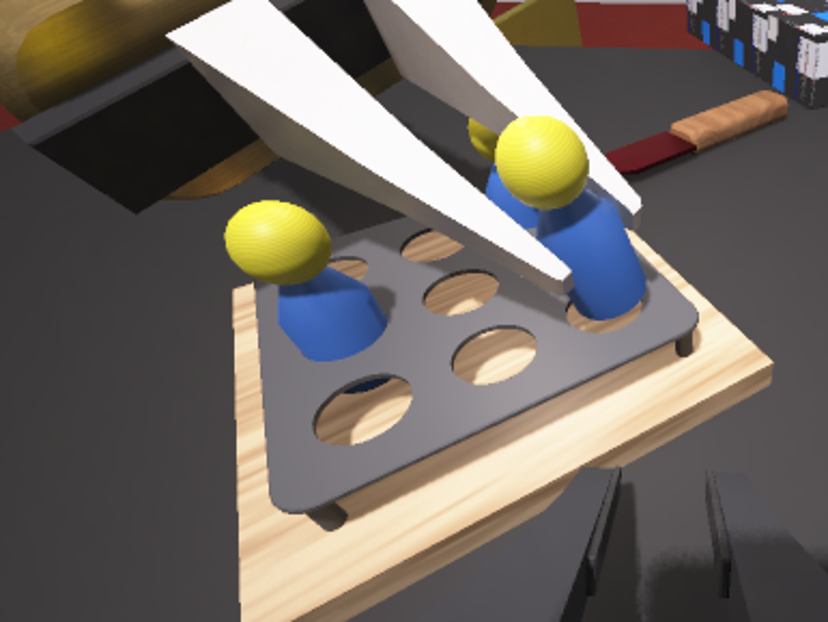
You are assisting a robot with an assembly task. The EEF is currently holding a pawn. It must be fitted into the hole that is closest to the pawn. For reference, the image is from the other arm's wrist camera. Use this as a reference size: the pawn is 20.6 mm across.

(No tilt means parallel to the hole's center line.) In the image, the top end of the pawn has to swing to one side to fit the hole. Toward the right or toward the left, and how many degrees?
Toward the right, 12°

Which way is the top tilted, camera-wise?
Toward the camera.

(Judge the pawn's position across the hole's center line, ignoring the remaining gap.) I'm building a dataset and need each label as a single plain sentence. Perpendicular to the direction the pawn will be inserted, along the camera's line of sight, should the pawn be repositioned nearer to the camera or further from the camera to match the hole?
It should be repositioned nearer to the camera.

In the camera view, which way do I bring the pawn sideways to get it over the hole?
To the left

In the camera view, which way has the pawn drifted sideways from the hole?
To the right

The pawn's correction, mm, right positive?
-3 mm
